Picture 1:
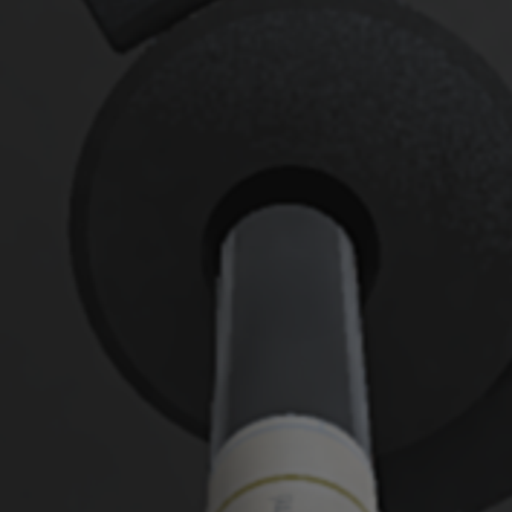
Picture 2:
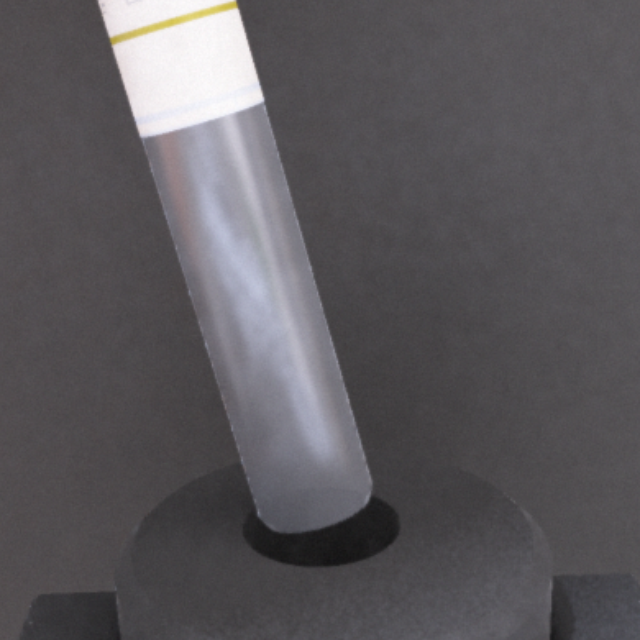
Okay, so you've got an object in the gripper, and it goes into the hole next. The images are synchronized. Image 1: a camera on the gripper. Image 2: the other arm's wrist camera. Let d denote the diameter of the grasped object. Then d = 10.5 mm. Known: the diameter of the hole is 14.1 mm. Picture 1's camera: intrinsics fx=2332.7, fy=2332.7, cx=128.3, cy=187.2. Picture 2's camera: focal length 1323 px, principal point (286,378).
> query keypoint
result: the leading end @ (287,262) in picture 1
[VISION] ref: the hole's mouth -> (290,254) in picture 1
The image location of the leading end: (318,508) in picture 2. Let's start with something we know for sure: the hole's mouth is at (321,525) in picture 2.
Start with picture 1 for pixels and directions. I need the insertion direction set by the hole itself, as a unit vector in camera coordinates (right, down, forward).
[0.05, -0.12, 0.99]
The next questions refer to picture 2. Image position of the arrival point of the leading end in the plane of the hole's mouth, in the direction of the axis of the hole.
(318,522)
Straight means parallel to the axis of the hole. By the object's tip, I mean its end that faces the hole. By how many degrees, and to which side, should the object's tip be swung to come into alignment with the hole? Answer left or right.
13 degrees, left
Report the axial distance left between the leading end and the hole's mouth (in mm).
1.4
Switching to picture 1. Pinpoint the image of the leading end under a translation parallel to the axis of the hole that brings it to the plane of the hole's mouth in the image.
(286,259)
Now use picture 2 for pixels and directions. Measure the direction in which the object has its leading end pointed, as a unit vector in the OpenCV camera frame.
[0.27, 0.93, 0.25]
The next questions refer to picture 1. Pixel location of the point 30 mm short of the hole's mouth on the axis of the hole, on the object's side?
(296,320)
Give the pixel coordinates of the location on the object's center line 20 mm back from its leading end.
(289,379)
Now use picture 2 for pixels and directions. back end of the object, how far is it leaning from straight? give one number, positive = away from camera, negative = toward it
+8°
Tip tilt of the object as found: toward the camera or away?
As found, the tip is tilted 8° toward the camera.
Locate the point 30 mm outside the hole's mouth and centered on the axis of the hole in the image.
(307,197)
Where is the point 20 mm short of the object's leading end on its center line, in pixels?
(255,296)
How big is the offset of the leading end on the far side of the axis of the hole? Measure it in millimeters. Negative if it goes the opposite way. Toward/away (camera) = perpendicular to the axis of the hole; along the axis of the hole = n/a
+0.4
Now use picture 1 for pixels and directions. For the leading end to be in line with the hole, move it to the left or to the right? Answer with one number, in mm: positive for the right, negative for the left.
+0.3
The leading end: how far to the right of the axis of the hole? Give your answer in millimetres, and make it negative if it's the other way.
-0.3
